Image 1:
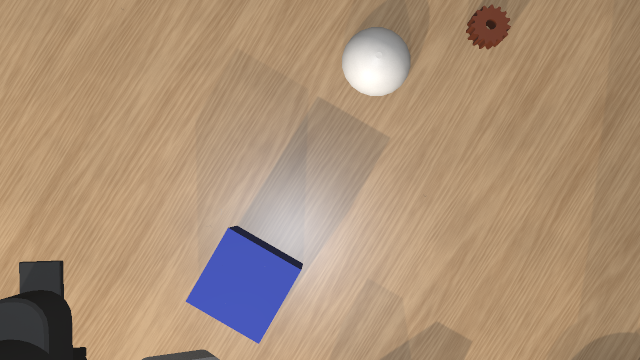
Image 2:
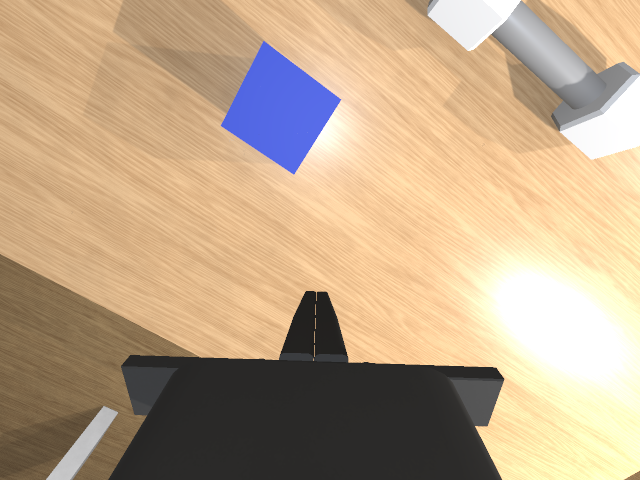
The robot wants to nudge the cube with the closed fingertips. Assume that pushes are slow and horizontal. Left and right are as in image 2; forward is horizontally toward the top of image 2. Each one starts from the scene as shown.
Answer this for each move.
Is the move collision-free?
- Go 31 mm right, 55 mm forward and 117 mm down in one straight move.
Yes
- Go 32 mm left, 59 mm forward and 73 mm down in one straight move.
Yes
